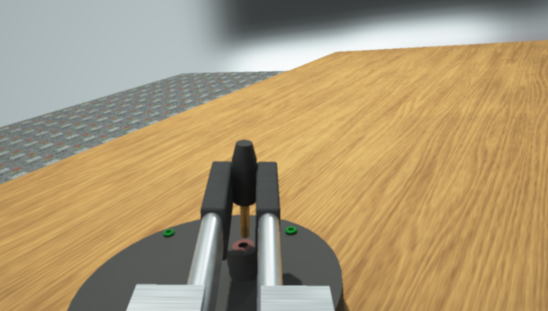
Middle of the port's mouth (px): x=243, y=245
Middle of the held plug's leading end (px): x=245, y=236
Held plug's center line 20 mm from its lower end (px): x=244, y=195
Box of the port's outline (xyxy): [238, 242, 248, 247]
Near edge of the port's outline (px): x=243, y=247
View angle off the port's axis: 59 degrees
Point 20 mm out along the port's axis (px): x=236, y=203
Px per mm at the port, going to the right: 2.3
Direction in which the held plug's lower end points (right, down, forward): [-0.01, 0.91, 0.42]
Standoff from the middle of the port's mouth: 4.7 mm
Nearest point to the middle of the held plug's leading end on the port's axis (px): x=241, y=235
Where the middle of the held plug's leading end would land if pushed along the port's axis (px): x=246, y=245
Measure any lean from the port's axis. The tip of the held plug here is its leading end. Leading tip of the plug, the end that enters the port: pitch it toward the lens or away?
Toward the lens
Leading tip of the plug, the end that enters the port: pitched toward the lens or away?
Away
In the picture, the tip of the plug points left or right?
left
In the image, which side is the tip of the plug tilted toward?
Left
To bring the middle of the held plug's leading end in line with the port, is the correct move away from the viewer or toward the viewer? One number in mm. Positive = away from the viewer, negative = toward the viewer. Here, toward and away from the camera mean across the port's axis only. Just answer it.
1.2
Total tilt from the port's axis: 9 degrees
